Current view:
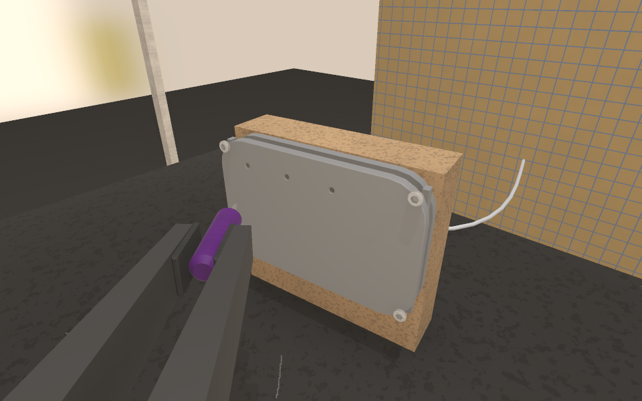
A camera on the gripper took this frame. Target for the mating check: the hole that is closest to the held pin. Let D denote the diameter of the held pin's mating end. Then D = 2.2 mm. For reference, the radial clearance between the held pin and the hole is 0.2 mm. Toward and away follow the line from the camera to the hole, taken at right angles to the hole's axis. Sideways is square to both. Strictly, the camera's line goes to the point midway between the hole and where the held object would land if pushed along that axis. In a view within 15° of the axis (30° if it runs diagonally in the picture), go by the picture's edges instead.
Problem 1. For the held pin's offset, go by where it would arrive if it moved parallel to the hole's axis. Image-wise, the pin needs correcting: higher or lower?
Lower
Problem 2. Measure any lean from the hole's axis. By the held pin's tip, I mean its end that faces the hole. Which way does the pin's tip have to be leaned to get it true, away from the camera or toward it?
Toward
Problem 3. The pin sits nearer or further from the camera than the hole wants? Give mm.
Further, 1.7 mm.
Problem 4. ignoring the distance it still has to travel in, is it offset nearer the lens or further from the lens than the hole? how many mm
further from the lens, 1.7 mm
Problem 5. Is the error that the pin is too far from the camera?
Yes
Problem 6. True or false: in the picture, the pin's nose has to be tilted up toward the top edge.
False
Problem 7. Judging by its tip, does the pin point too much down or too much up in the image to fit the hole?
up
